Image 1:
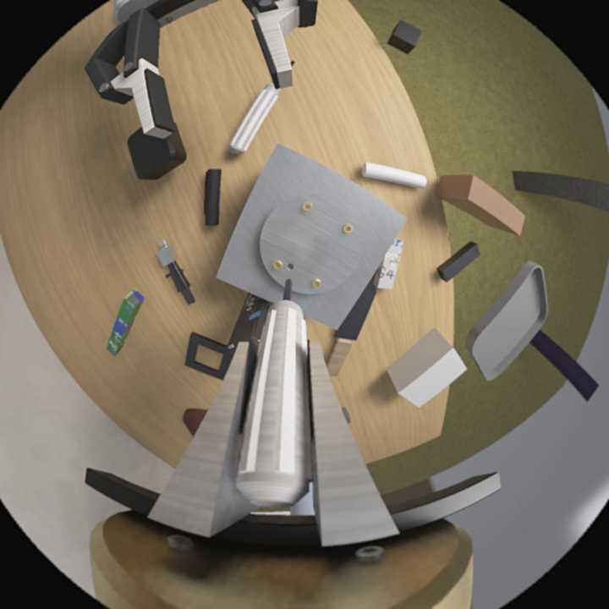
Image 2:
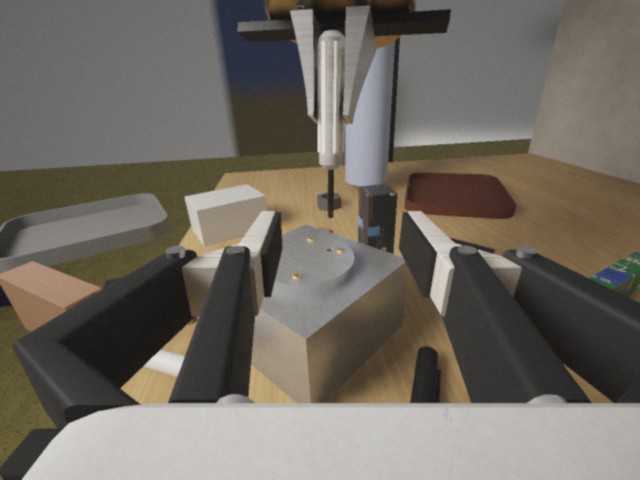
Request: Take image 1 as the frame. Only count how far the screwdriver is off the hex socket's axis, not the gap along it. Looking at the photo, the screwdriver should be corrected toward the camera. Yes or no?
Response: Yes

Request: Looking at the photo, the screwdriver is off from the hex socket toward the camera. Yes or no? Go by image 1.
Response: No

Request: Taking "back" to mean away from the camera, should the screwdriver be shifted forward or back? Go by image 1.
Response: forward

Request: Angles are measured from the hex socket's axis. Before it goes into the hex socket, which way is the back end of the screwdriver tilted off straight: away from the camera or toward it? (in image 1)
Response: The back end is tilted 2° away from the camera.

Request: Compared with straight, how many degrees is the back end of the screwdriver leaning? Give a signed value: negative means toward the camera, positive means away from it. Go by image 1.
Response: +2°
